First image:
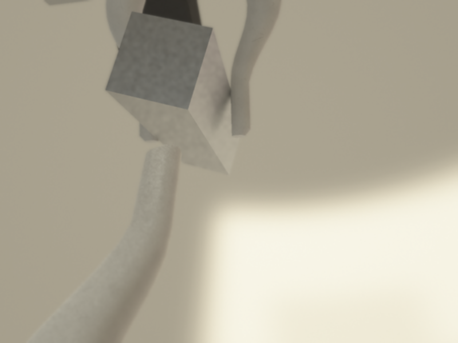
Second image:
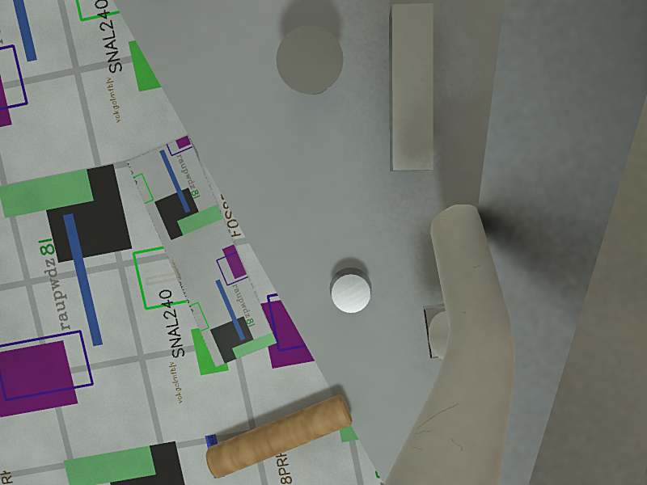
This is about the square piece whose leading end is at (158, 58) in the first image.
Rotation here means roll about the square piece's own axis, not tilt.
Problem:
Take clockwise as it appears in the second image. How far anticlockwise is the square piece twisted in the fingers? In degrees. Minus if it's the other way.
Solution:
17
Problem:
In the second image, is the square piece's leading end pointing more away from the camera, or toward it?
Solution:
Away
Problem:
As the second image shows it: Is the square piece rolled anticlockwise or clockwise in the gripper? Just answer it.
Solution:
Anticlockwise
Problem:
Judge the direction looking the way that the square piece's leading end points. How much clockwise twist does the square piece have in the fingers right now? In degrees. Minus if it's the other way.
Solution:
-17
